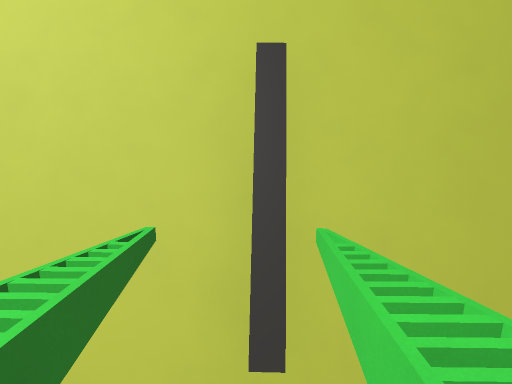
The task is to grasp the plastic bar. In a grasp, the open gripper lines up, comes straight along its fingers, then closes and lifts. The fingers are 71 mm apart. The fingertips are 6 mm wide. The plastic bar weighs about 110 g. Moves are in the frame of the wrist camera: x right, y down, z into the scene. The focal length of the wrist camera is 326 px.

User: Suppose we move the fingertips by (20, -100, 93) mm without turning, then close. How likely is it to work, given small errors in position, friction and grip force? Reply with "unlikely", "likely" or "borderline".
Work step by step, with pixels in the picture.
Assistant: Open fingertips: (222, 80) and (319, 80)
Their height above the table: 16 mm
Way in: clear.
The fingers overlap it by 12 mm from their tips.
Width at the pads: 21 mm
Once gripped, the pads press on it head-on.
Weight: about 110 g
Center of mass: (268, 193)
The pads can hold that.
Answer: likely
